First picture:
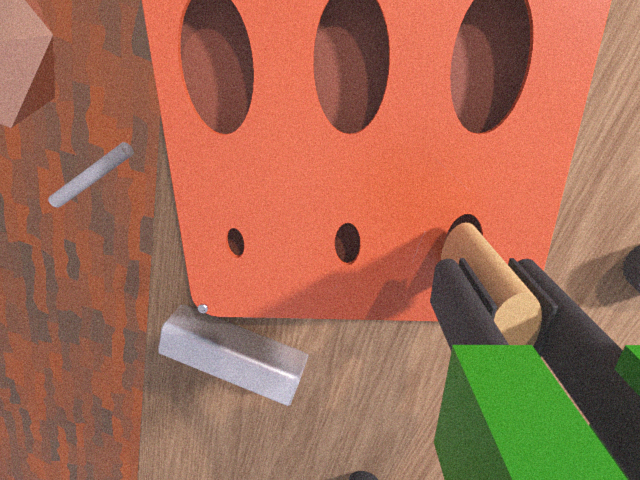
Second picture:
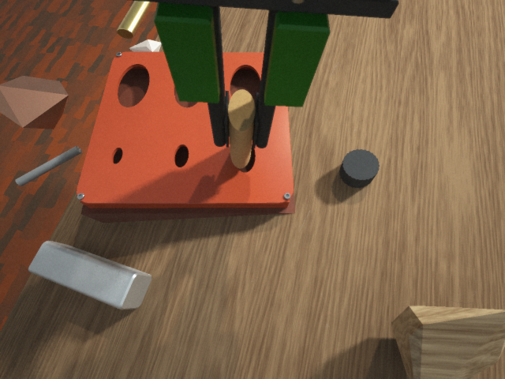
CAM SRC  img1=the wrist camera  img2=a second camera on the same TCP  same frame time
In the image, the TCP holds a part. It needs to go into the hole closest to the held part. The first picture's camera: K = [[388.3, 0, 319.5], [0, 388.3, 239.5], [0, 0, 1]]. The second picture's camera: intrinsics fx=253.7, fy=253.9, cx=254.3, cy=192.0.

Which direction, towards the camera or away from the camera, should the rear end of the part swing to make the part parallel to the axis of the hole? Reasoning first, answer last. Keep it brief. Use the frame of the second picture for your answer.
Tip at [240, 151]
50 mm back along its center line: [241, 110]
If it were straight, that would be at [237, 107]
The difference has a component of 3.4 px towards the camera
At about 1.33 px/mm, that's 3.4 / 1.33 = 2.6 mm
Its rear end leans asin(2.6 / 50) = 3° that way, so its tip points away from the camera
=> away
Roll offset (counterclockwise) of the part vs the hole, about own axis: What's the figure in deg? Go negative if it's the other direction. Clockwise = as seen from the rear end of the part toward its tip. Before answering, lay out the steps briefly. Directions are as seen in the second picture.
Across its tip, its midline runs from [230, 150] to [250, 151]
Matched to the hole, that would run from [230, 151] to [250, 151]
So it's rolled about 1° clockwise
=> -1
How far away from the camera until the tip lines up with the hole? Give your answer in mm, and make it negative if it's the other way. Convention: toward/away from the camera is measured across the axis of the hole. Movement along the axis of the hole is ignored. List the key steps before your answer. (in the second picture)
The second picture: tip at [240, 151], hole at [245, 155]
The first picture: tip at [460, 254], hole at [463, 245]
Let g be the gap along the axis, d the offset away from the second picture's camera, and s the offset to the right in the second picture
s ≈ -3.3 mm
In the second picture it looks 3.6 mm out along the axis: 0.51 g + 0.86 d + 0.01 s = 3.6
In the first picture it looks 2.4 mm out along the axis: 0.49 g - 0.72 d + 0.49 s = 2.4
Solving: g = 7.7 mm, d = -0.3 mm
=> 0.3
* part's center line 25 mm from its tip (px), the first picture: [481, 286]
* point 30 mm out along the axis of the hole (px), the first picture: [485, 279]
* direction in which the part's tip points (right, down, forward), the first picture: [0.00, -0.44, 0.90]
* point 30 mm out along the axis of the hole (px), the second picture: [244, 133]
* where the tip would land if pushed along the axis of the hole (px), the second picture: [240, 156]
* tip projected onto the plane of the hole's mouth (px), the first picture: [455, 246]
